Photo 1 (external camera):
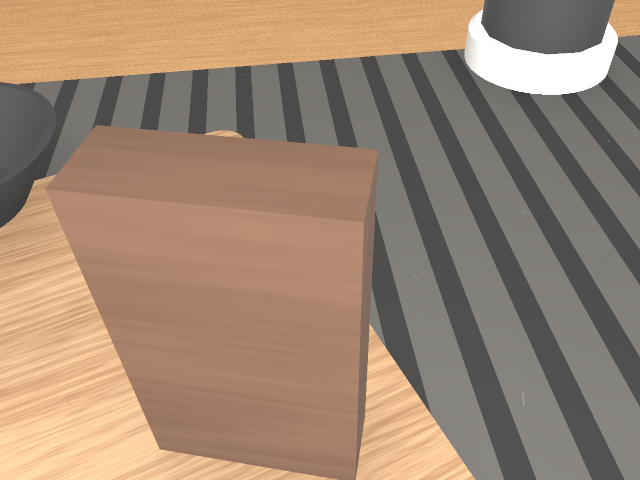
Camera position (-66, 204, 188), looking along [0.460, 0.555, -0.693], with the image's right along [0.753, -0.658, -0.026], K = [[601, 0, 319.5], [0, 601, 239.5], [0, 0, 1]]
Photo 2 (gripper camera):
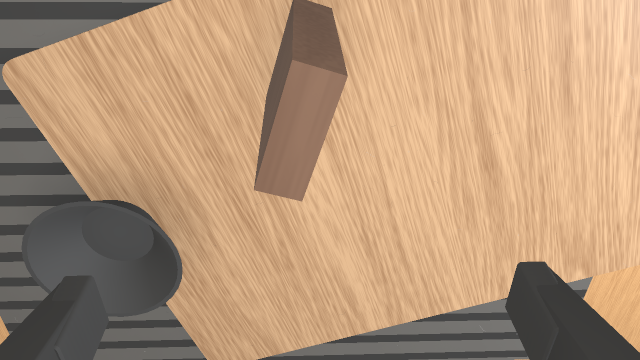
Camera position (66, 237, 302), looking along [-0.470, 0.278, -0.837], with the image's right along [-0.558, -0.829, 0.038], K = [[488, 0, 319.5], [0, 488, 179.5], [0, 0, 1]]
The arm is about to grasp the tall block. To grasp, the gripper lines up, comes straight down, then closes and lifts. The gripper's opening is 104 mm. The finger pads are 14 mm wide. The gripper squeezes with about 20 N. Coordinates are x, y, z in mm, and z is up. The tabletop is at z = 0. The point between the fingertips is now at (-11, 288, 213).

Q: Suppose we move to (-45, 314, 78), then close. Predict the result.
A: It's held firmly, and lifts cleanly.

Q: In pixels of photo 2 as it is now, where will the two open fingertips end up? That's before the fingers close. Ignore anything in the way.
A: (201, 166) and (396, 161)

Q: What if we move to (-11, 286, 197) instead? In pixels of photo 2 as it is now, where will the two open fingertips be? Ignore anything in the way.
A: (127, 252) and (497, 241)
